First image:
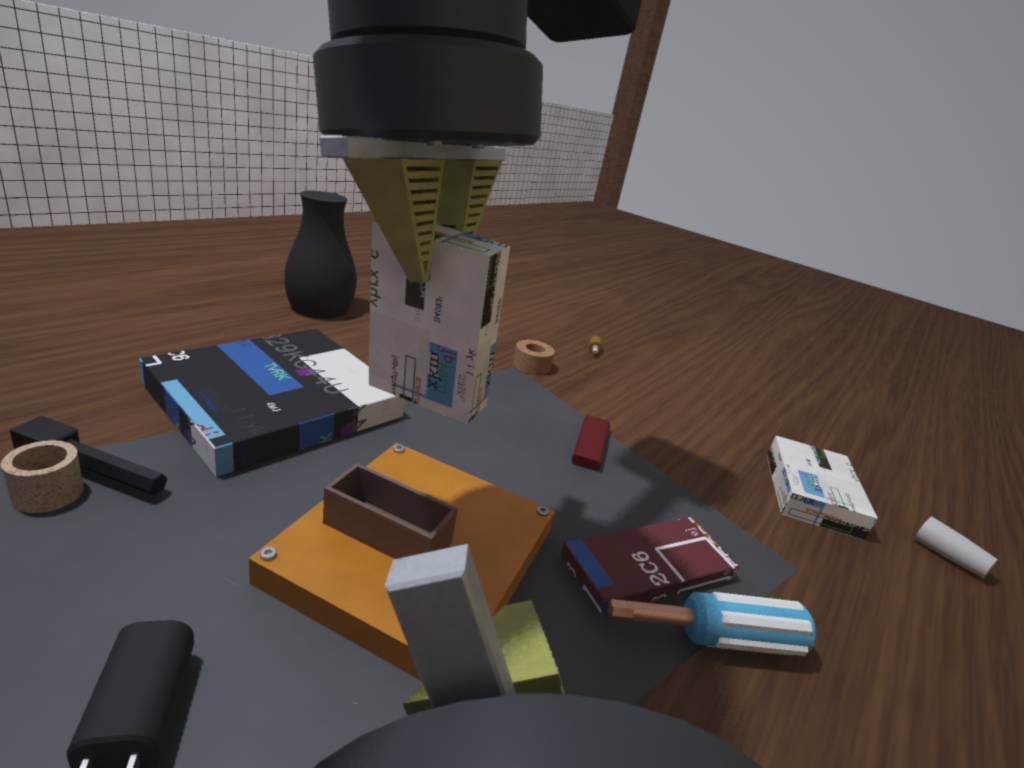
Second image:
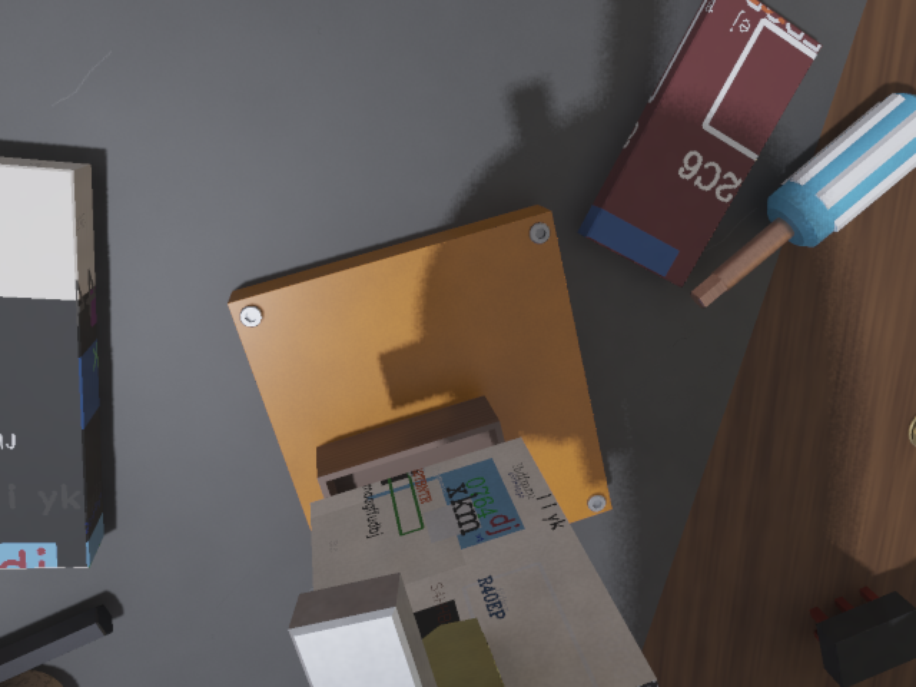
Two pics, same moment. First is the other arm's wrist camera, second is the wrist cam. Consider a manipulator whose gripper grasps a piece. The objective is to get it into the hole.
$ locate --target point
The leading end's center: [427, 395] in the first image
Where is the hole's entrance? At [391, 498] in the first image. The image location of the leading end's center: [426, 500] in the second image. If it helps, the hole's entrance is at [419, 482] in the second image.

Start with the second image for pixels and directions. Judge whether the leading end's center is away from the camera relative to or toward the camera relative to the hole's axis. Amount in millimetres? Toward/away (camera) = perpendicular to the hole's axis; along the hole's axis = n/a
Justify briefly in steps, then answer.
The second image: leading end at [426, 500], hole at [419, 482]
The first image: leading end at [427, 395], hole at [391, 498]
Let g be the gap along the axis, d the offset away from the second image's camera, and s the offset to the right in the second image
s ≈ 0.4 mm
In the second image it looks 4.5 mm out along the axis: 0.49 g + 0.87 d = 4.5
In the first image it looks 47.1 mm out along the axis: 0.77 g - 0.55 d - 0.33 s = 47.1
Solving: g = 46.4 mm, d = -20.9 mm
So: 20.9 mm toward

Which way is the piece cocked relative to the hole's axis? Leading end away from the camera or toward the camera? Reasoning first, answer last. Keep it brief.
Leading end at [426, 500]
30 mm back along its center line: [449, 581]
If it were straight, that would be at [447, 573]
The difference has a component of 8.6 px away from the camera
At about 4.09 px/mm, that's 8.6 / 4.09 = 2.1 mm
Its back end leans asin(2.1 / 30) = 4° that way, so its leading end points toward the camera
So: toward

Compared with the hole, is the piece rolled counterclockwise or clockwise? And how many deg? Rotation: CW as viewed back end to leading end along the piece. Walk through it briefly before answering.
Across its leading end, its midline runs from [321, 533] to [528, 468]
Matched to the hole, that would run from [321, 533] to [528, 468]
So it's rolled about 0°
So: 0 degrees
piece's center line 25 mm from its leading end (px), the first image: [431, 347]
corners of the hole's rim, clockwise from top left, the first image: [330, 487], [357, 466], [452, 509], [429, 534]
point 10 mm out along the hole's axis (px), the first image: [393, 481]
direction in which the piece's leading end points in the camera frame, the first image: [-0.15, 0.86, 0.49]
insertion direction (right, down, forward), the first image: [-0.18, 0.88, 0.44]
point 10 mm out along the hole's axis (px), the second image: [424, 498]
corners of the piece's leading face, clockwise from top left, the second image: [310, 502], [521, 437], [535, 499], [333, 563]
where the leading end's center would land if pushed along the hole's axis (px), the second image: [403, 423]
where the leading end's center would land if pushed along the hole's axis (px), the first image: [416, 476]

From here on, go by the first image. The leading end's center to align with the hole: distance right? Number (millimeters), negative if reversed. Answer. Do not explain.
-10.5
